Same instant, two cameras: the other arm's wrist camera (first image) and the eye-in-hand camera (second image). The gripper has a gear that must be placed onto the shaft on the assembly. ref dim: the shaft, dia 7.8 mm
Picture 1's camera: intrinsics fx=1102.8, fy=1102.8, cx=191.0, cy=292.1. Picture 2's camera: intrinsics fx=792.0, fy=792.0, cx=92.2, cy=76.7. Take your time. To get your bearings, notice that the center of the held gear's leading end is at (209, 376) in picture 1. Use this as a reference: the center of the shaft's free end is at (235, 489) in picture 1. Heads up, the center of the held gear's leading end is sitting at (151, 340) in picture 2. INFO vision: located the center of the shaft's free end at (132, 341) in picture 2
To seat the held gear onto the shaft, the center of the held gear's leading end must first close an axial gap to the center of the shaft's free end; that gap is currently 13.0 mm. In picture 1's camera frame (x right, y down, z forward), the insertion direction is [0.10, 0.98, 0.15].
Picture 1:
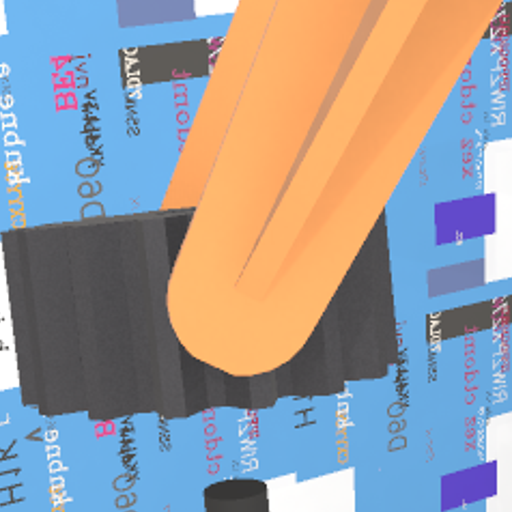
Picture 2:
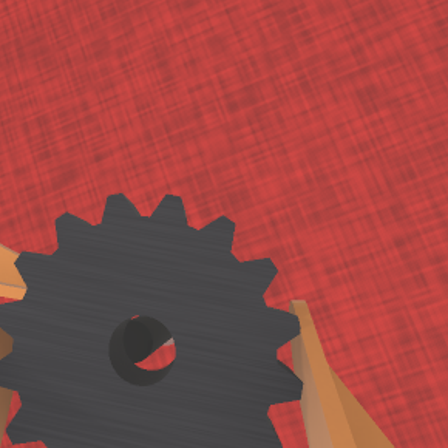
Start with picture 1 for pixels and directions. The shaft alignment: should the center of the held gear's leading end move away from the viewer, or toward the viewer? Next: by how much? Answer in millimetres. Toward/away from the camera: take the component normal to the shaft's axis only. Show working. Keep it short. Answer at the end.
Leading end at (209, 376), shaft at (235, 489)
Gap along the axis ≈ 13.0 mm
Pushed straight on, it lands at (220, 477)
Its miss has a component of 13.2 px away from the viewer
Scale that way ≈ 2.58 px/mm
Offset = 13.2 / 2.58 = 5.1 mm
Answer: Toward, 5.1 mm
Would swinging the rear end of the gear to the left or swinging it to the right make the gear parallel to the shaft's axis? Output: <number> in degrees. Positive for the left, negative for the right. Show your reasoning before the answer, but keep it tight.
Leading end at (209, 376)
20 mm back along its center line: (192, 216)
If it were straight, that would be at (193, 216)
The difference has a component of 1.1 px to the left
At about 8.2 px/mm, that's 1.1 / 8.2 = 0.1 mm
Its rear end leans asin(0.1 / 20) = 0° that way
Answer: 0
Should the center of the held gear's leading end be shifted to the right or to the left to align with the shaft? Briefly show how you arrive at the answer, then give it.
Leading end at (209, 376), shaft at (235, 489)
Gap along the axis ≈ 13.0 mm
Pushed straight on, it lands at (220, 477)
Its miss has a component of 13.4 px to the left
Scale that way ≈ 8.09 px/mm
Offset = 13.4 / 8.09 = 1.7 mm
Answer: Right
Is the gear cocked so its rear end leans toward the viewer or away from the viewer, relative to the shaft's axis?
Away
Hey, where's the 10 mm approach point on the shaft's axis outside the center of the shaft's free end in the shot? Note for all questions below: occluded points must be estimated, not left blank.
(226, 409)
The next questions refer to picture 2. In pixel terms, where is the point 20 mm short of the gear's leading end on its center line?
(142, 350)
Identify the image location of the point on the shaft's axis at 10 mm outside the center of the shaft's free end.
(124, 346)
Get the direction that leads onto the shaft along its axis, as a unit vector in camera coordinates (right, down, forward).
[0.19, 0.24, 0.95]
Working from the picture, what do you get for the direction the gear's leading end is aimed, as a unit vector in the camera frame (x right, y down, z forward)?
[0.14, 0.24, 0.96]
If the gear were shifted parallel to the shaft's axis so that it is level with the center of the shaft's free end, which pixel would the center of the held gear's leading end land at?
(159, 334)
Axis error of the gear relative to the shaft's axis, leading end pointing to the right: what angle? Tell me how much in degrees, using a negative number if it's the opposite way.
-3
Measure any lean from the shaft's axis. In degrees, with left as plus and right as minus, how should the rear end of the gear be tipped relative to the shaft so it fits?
+3°
